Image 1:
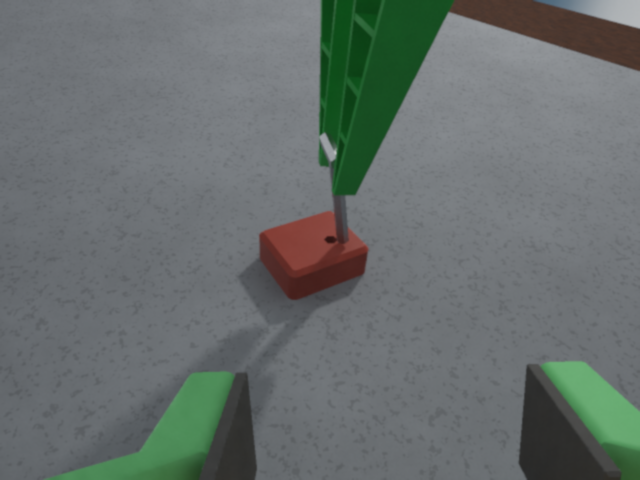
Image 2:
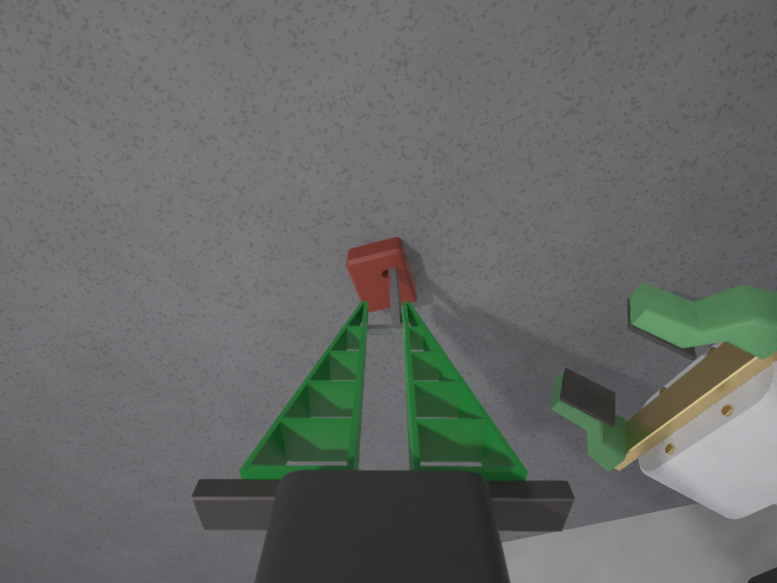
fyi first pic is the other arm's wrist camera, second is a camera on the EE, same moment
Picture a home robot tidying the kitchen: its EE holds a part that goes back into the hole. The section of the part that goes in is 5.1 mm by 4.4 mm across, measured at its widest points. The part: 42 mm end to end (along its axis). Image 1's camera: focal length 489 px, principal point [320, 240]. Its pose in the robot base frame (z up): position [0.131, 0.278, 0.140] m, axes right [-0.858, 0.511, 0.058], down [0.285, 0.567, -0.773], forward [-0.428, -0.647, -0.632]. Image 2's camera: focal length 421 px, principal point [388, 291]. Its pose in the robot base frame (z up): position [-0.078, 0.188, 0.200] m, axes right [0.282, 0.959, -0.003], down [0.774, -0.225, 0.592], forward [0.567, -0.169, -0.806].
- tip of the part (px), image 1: [342, 240]
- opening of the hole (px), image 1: [330, 239]
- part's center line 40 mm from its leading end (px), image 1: [335, 158]
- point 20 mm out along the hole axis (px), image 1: [334, 199]
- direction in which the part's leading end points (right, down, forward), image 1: [0.10, 0.71, 0.70]
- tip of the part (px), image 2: [392, 269]
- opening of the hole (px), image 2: [386, 274]
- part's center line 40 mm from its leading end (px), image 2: [397, 329]
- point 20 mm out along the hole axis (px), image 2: [386, 296]
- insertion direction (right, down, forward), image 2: [0.00, -0.59, 0.81]
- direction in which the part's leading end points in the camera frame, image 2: [-0.05, -0.72, 0.69]
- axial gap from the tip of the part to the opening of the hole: 1.7 mm
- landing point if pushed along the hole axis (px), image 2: [392, 267]
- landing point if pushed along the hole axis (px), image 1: [342, 243]
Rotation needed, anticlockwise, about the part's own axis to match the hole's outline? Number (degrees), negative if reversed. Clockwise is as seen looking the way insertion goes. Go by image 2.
17
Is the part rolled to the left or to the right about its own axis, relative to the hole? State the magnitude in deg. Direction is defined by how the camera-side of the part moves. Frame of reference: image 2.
right, 17°
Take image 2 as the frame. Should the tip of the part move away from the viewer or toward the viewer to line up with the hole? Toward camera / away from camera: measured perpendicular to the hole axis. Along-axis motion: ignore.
away
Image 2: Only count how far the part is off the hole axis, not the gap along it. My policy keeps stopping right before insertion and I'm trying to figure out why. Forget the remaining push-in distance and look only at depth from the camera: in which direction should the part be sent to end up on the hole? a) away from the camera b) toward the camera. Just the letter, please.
a
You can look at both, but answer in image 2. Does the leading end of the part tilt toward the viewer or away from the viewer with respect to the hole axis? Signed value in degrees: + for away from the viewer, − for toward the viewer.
-10
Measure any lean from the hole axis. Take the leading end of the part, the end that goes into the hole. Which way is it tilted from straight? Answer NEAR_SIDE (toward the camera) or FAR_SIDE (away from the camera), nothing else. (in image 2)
NEAR_SIDE
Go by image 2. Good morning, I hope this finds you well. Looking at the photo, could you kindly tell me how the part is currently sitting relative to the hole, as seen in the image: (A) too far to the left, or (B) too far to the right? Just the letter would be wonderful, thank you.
B
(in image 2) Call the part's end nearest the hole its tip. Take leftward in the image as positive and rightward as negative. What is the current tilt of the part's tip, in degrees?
3°
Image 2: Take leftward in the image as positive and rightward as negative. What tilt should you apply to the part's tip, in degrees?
-3°
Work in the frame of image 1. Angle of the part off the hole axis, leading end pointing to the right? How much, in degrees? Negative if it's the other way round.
8
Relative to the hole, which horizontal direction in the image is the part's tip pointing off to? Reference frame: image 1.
Right
